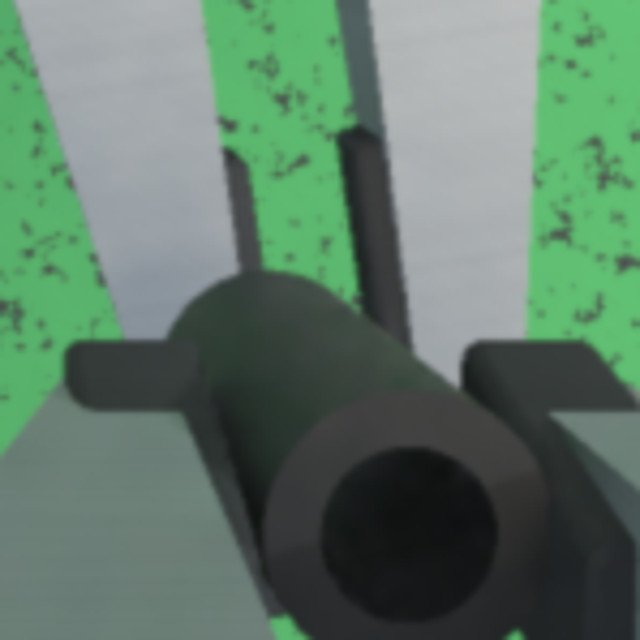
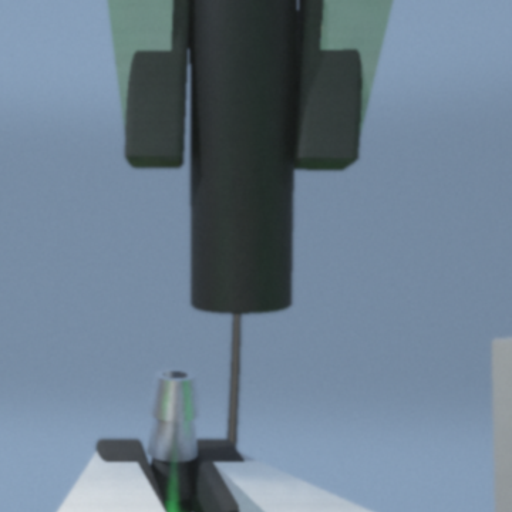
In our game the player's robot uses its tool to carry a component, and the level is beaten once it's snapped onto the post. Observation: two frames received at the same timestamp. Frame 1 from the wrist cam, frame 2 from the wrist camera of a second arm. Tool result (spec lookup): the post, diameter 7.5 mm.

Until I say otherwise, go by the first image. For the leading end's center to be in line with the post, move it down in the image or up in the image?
down

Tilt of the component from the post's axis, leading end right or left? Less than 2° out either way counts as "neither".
left

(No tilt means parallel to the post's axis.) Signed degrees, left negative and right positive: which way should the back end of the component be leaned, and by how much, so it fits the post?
-3°

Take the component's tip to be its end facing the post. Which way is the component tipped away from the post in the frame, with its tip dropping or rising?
rising

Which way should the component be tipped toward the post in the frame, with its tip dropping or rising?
dropping
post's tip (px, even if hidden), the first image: (375, 495)
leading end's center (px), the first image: (265, 377)
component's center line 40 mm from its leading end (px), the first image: (403, 528)
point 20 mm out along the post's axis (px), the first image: (427, 548)
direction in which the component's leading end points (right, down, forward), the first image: [-0.04, -0.04, 1.00]
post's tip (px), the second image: (175, 374)
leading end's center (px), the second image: (240, 306)
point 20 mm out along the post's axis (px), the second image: (180, 235)
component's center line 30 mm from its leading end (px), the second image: (242, 64)
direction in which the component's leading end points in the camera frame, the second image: [0.04, 0.98, 0.21]
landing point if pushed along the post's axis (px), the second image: (235, 396)
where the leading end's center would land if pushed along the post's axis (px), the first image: (245, 356)
